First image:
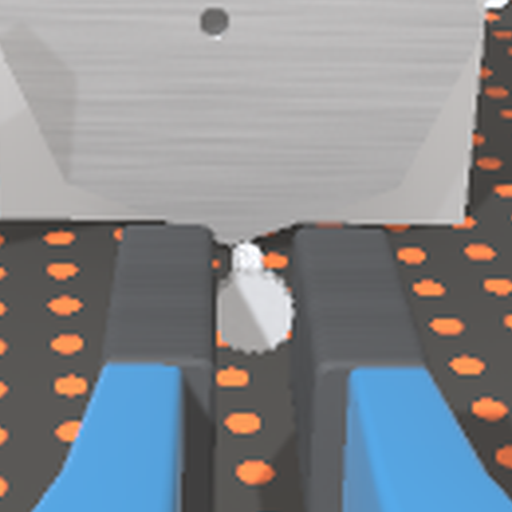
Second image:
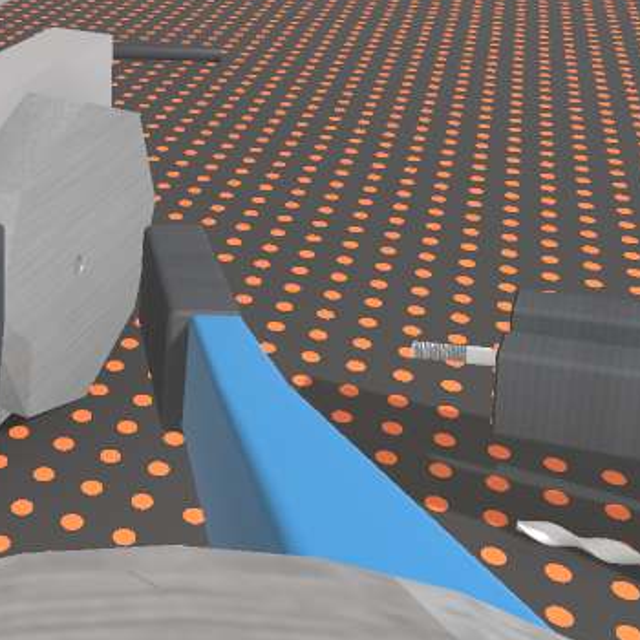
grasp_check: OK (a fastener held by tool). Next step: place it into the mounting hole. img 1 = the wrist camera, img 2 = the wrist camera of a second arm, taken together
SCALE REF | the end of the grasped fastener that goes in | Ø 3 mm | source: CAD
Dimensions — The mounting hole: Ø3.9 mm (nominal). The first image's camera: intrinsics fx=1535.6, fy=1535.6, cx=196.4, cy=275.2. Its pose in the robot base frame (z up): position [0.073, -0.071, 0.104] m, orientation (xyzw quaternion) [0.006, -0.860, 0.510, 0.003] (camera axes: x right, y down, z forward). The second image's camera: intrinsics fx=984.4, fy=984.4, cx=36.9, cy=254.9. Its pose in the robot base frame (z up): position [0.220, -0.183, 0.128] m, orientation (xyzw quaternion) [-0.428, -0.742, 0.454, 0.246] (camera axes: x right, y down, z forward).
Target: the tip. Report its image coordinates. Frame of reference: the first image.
(246, 256)

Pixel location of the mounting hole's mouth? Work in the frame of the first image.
(214, 22)

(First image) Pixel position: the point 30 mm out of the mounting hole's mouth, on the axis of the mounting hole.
(215, 109)

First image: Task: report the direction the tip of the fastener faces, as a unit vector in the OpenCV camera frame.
[0.00, -0.31, 0.95]

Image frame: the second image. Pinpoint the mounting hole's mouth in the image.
(78, 264)

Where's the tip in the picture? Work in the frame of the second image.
(413, 349)

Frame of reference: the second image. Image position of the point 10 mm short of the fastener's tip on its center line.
(477, 355)

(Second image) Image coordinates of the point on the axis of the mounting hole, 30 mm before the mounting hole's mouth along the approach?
(222, 301)

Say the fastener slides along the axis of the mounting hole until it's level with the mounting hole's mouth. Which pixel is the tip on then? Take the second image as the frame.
(85, 265)

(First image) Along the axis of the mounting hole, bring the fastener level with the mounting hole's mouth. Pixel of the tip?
(236, 34)

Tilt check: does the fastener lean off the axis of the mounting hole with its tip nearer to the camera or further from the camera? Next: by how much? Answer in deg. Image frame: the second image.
5° further

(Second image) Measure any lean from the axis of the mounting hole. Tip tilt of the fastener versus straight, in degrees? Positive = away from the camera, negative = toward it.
+5°

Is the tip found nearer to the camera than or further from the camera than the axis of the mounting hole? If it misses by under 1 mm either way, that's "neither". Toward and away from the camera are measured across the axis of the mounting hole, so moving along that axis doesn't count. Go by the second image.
Further

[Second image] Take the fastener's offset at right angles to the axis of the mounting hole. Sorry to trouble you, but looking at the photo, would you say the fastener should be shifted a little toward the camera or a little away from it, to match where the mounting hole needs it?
toward

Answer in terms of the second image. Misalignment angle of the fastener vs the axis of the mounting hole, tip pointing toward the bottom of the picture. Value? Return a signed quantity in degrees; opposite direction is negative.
+9

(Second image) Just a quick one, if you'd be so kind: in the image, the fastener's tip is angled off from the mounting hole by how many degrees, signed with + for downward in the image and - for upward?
+9°

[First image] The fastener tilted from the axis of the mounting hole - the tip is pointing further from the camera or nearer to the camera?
Further

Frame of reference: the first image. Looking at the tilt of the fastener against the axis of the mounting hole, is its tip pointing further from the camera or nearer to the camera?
Further
